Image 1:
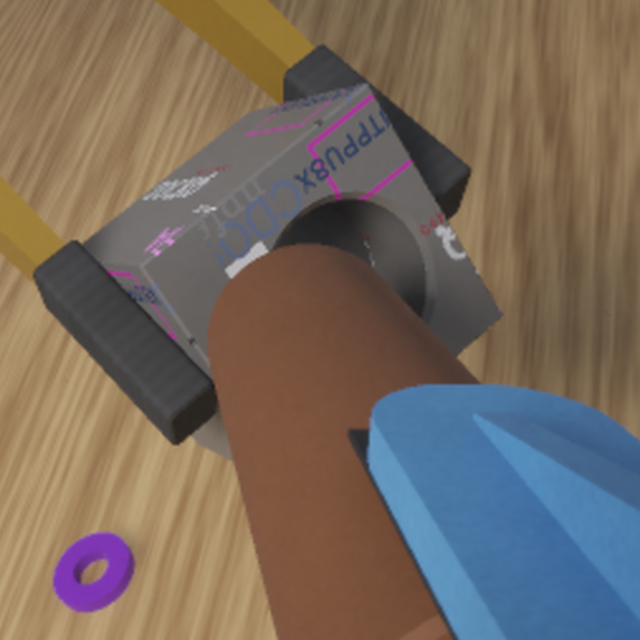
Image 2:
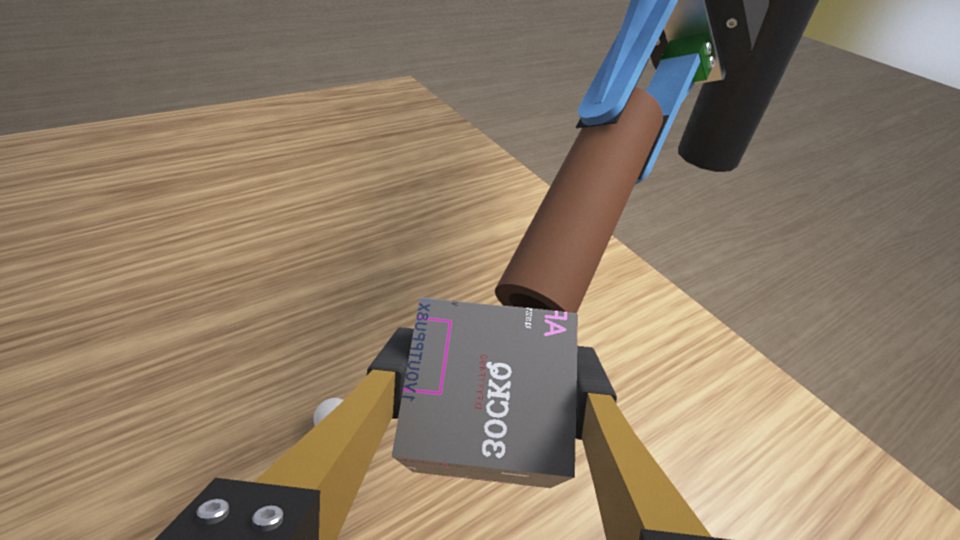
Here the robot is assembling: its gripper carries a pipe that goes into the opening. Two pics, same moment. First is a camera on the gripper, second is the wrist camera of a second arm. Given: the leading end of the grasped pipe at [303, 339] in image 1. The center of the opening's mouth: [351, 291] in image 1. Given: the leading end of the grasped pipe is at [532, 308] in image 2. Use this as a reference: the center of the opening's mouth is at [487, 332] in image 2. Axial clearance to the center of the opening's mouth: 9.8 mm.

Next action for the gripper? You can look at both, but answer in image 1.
Swing the pipe's back end 13.9° toward the top of the picture and 15.7° to the far side, pivoting on its tip. Move the pipe 8.8 mm toward the top of the picture and 12.5 mm to the far side. Then guide it straight in.
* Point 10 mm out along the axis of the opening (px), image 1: [383, 294]
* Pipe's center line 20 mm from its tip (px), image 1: [325, 381]
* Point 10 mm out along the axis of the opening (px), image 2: [490, 306]
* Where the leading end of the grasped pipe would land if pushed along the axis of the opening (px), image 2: [530, 334]
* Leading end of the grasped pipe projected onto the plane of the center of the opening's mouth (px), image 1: [275, 333]
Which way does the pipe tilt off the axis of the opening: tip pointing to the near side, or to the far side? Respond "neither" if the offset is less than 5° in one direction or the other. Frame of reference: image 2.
neither
